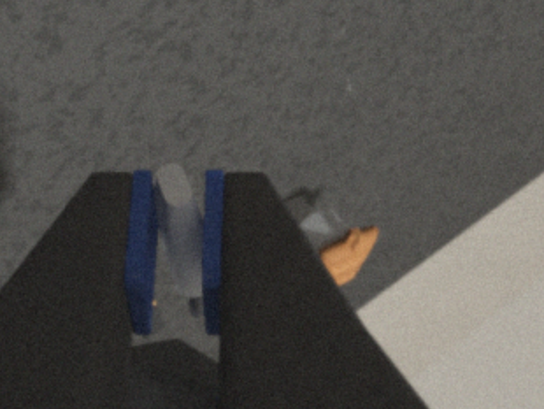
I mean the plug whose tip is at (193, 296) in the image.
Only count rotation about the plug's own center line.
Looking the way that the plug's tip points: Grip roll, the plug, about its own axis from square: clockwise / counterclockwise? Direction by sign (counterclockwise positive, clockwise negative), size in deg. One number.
+19.0

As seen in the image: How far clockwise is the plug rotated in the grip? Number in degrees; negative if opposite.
-19.0

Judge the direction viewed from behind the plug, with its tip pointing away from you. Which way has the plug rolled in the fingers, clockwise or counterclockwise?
counterclockwise
